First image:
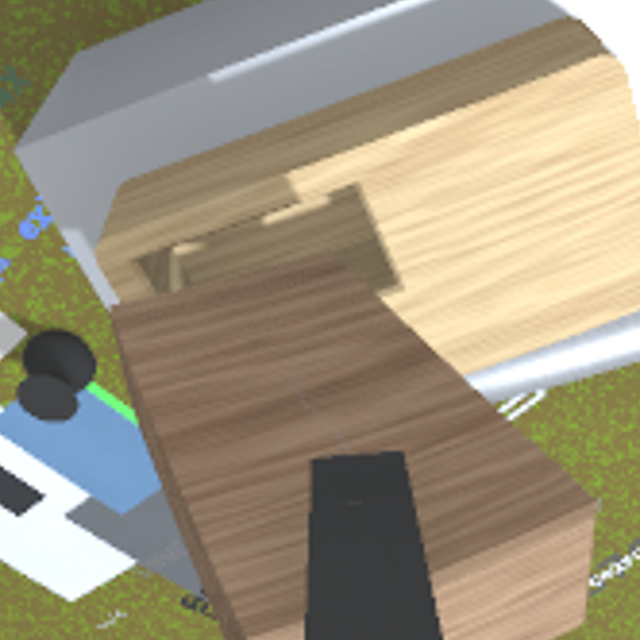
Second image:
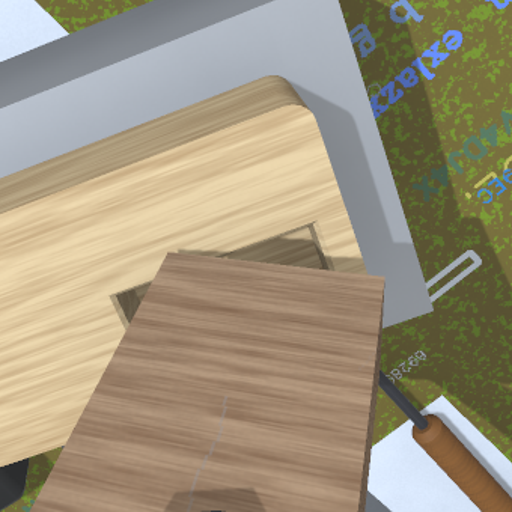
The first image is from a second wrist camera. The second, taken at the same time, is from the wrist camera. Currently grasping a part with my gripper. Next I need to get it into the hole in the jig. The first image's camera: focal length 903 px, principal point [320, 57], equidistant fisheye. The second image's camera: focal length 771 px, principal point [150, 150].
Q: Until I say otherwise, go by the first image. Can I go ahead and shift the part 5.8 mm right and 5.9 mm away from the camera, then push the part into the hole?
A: No. That move goes the wrong way. Tilt the part's back end 19° left and 11° away from the camera, pivoting on its tip. Roll it 17° counterclockwise, as seen from its back end. Shift the part 5.8 mm right and 5.9 mm toward the camera. Then slide it straight in.
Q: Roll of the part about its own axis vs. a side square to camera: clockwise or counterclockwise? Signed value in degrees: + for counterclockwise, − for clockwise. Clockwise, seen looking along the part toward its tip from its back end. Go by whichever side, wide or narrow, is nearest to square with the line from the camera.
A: -20
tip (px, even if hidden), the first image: [229, 327]
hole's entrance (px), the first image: [267, 276]
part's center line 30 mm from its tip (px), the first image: [291, 424]
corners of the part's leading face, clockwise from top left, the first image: [115, 307], [322, 256], [332, 343], [136, 396]
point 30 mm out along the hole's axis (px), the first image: [262, 394]
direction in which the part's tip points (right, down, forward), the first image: [-0.37, -0.18, 0.91]
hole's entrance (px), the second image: [232, 308]
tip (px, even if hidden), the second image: [274, 304]
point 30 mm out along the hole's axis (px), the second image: [257, 414]
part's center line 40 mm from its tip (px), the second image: [218, 488]
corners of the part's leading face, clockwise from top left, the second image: [177, 254], [377, 277], [373, 356], [184, 328]
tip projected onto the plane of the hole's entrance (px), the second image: [267, 283]
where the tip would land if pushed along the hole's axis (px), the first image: [231, 302]
